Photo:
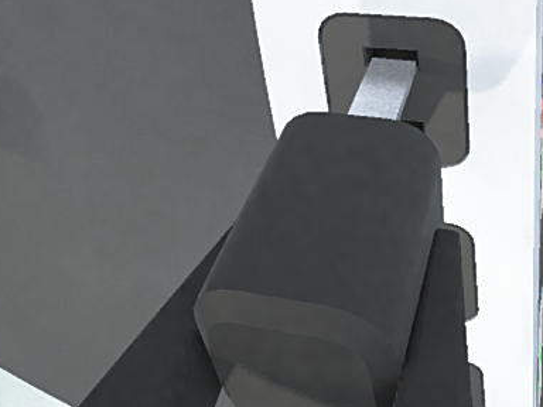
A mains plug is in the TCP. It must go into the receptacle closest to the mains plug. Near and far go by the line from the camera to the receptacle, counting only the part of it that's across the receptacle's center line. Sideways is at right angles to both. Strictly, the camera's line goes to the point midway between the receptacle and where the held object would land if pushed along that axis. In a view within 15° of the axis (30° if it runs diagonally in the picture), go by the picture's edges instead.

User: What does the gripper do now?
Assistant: Move the mains plug 0.5 mm to the left and 0.5 mm away from the viewer. Then slide it straight in.
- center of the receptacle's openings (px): (395, 94)
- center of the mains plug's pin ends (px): (397, 99)
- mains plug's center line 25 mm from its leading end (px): (356, 215)
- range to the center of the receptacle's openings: 11.9 cm
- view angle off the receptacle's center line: 37 deg
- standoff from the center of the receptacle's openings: 1.5 mm
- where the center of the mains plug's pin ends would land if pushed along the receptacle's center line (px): (399, 93)
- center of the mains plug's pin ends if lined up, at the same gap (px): (392, 100)
